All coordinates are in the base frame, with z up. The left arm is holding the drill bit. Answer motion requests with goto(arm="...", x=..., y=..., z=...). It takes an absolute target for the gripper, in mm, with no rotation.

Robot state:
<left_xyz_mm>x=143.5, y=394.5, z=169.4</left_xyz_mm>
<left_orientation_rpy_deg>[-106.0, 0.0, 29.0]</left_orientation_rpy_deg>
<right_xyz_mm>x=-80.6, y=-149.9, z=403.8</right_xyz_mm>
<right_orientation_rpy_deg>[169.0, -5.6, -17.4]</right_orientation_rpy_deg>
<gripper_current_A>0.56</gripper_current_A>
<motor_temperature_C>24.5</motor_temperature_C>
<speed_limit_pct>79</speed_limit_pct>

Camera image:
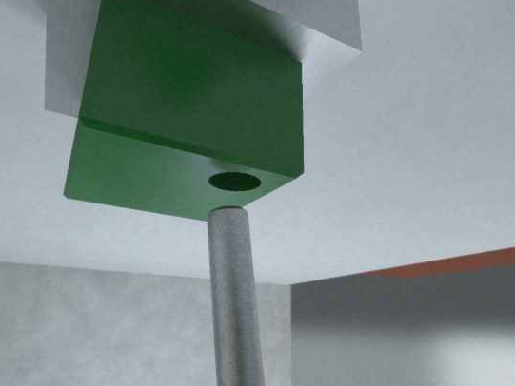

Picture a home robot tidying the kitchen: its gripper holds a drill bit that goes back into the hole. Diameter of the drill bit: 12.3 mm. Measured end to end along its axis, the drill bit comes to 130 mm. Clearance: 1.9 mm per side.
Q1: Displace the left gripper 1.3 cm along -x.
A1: goto(arm="left", x=130.5, y=394.5, z=169.4)
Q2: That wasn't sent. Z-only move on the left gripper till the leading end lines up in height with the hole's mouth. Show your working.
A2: Now at x=143.5, y=394.5, z=169.4
Move by x=0.0, y=0.0, z=-8.9
x: 143.5 + 0.0 = 143.5
y: 394.5 + 0.0 = 394.5
z: 169.4 - 8.9 = 160.5
Answer: goto(arm="left", x=143.5, y=394.5, z=160.5)
